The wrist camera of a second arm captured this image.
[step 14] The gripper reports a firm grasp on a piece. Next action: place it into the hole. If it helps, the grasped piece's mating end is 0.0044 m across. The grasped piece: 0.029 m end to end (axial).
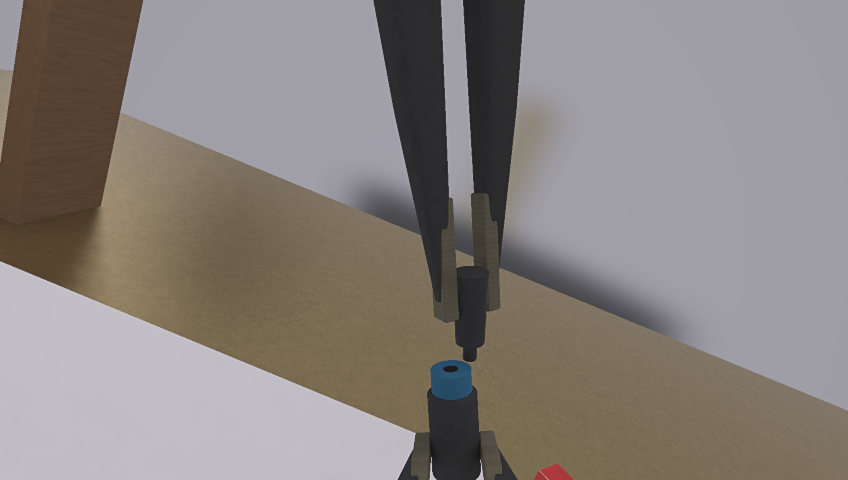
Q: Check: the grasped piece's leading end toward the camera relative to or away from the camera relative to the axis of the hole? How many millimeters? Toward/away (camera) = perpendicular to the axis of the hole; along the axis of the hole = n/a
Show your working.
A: Tip at (469, 358), hole at (450, 368)
Gap along the axis ≈ 2.2 mm
Pushed straight in, it lands at (470, 365)
Its miss has a component of 3.0 px away from the camera
Scale that way ≈ 1.4 px/mm
Offset = 3.0 / 1.4 = 2.1 mm
=> 2.1 mm away

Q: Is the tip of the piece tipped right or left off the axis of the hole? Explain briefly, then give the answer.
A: Tip at (469, 358)
20 mm back along its center line: (470, 299)
If it were straight, that would be at (466, 297)
The difference has a component of 3.5 px right
At about 3.28 px/mm, that's 3.5 / 3.28 = 1.1 mm
Its tail end leans asin(1.1 / 20) = 3° that way, so its tip points left
=> left

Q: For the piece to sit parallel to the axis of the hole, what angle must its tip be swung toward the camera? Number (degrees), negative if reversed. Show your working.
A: Tip at (469, 358)
20 mm back along its center line: (470, 299)
If it were straight, that would be at (466, 297)
The difference has a component of 2.0 px toward the camera
At about 0.99 px/mm, that's 2.0 / 0.99 = 2.0 mm
Its tail end leans asin(2.0 / 20) = 6° that way, so its tip points away from the camera
=> 6
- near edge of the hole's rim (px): (450, 372)
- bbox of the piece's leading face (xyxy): [462, 355, 476, 362]
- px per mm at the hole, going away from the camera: 1.4
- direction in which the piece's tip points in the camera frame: [0.01, 0.96, 0.28]
